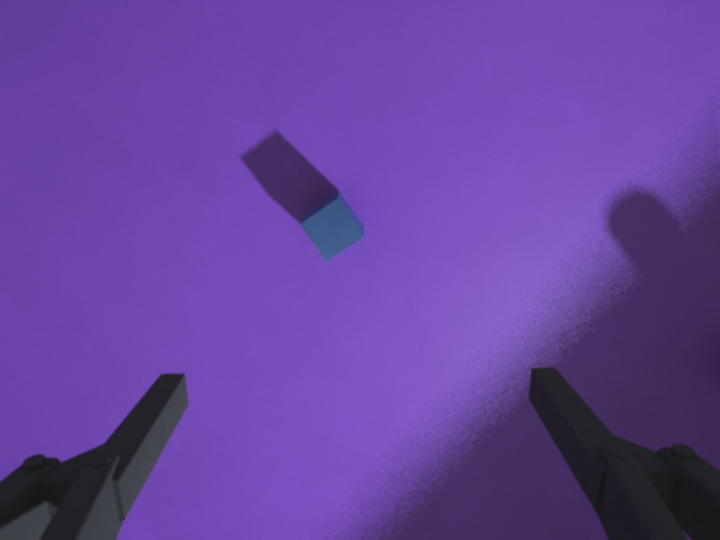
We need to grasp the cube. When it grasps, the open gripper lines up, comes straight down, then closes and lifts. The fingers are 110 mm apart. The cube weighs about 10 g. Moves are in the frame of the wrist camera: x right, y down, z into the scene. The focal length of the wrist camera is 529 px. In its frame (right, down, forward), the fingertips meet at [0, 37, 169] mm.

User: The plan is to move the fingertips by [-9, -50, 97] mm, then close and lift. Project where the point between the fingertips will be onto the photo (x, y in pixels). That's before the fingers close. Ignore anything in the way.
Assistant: [341, 244]

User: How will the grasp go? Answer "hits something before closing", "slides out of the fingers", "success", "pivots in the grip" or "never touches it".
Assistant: slides out of the fingers

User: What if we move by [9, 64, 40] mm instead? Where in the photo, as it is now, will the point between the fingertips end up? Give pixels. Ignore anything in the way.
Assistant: [382, 526]

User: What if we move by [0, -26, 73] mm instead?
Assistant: [359, 294]

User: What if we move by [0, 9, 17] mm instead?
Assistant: [358, 401]

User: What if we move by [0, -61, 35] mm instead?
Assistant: [358, 208]
